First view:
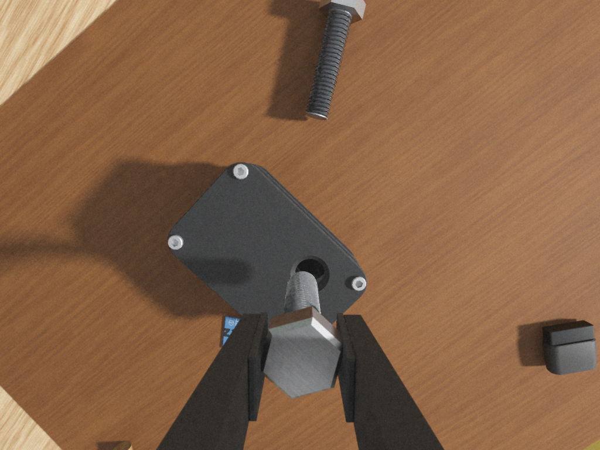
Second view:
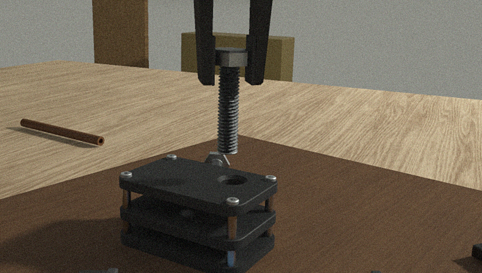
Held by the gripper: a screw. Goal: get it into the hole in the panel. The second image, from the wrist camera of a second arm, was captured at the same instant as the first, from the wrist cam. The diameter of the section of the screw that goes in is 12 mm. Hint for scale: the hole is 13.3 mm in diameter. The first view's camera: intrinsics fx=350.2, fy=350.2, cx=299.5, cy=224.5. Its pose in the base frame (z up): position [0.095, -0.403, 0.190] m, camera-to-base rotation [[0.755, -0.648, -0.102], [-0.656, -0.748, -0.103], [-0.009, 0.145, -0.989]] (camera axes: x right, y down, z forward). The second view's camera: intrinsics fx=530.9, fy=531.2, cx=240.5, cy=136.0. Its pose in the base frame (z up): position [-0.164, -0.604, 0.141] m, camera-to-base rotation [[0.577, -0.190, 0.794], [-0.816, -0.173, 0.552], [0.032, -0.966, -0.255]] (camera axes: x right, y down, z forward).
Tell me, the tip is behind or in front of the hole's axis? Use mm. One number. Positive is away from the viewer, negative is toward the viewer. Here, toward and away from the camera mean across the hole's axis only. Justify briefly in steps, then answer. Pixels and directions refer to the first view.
The first view: tip at [302, 285], hole at [310, 274]
The second view: tip at [227, 152], hole at [232, 179]
Let g be the gap along the axis, d the offset away from the first view's camera, and s the offset to the right in the first view
s ≈ -3.3 mm
In the first view it looks 3.9 mm out along the axis: 0.28 g + 0.96 d + 0.04 s = 3.9
In the second view it looks 15.3 mm out along the axis: 0.94 g - 0.32 d + 0.09 s = 15.3
Solving: g = 16.4 mm, d = -0.6 mm
=> -0.6
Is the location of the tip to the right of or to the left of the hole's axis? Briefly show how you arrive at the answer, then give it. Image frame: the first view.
Tip at [302, 285], hole at [310, 274]
Gap along the axis ≈ 16.3 mm
Pushed straight in, it lands at [302, 273]
Its miss has a component of 7.6 px to the left
Scale that way ≈ 2.26 px/mm
Offset = 7.6 / 2.26 = 3.4 mm
=> left
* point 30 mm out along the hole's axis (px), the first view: [311, 298]
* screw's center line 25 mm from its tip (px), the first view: [302, 309]
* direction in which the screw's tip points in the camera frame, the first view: [0.01, -0.14, 0.99]
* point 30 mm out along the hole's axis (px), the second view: [234, 128]
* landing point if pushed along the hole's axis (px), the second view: [226, 179]
